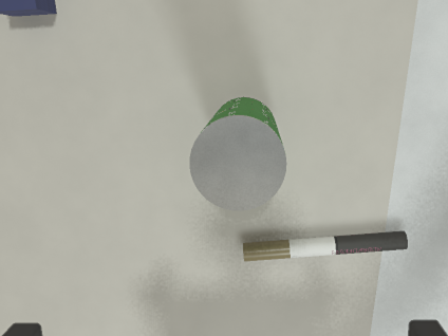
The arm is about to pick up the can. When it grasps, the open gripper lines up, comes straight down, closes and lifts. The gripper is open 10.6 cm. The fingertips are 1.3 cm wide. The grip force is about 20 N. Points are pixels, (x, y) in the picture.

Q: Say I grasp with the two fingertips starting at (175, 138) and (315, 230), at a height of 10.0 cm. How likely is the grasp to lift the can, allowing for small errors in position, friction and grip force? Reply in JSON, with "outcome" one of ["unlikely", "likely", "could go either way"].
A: {"outcome": "could go either way"}
